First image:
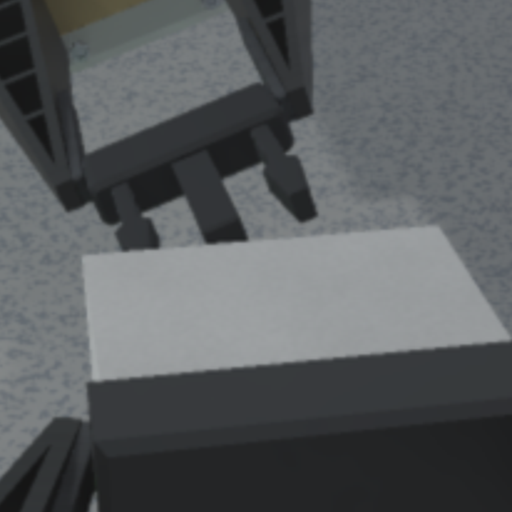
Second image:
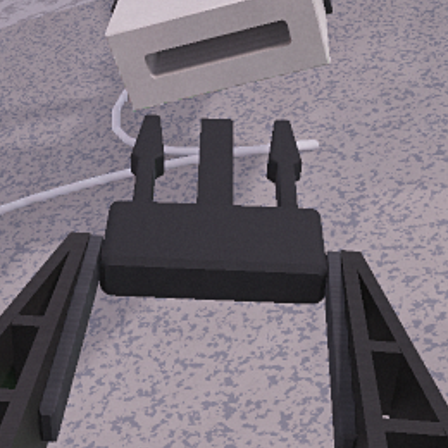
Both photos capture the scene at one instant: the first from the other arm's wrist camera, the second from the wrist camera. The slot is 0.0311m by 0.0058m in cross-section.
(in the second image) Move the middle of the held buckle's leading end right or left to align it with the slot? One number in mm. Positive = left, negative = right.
2.0
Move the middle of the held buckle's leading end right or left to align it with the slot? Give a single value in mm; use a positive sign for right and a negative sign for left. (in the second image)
-2.0
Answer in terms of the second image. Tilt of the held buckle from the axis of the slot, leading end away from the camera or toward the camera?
toward
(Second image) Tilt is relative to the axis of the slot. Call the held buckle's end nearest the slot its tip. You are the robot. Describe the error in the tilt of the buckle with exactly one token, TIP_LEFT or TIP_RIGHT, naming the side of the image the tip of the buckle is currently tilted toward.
TIP_LEFT
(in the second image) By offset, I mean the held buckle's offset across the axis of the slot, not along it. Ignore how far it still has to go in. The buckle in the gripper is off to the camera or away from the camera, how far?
Away from the camera, 3.5 mm.
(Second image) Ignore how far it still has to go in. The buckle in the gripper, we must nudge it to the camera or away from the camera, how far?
To the camera, 3.5 mm.
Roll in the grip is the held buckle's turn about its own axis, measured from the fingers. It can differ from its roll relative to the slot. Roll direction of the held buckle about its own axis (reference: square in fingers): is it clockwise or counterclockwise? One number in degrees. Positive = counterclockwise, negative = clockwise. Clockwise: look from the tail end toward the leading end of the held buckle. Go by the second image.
0
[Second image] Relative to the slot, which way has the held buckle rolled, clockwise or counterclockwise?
clockwise
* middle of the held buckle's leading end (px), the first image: (226, 238)
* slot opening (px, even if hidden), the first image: (263, 306)
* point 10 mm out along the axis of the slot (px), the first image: (249, 268)
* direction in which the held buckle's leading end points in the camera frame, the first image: [0.21, 0.49, -0.85]
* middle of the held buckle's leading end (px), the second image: (216, 128)
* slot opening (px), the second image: (217, 50)
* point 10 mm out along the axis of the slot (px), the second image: (214, 70)
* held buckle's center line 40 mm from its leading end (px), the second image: (213, 265)
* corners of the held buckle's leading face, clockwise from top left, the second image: (144, 114), (290, 120), (288, 142), (144, 137)
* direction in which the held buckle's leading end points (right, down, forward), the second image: [0.04, -0.60, 0.80]
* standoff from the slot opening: 27.1 mm
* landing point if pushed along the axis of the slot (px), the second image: (224, 66)
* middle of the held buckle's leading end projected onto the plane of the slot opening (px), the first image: (259, 334)
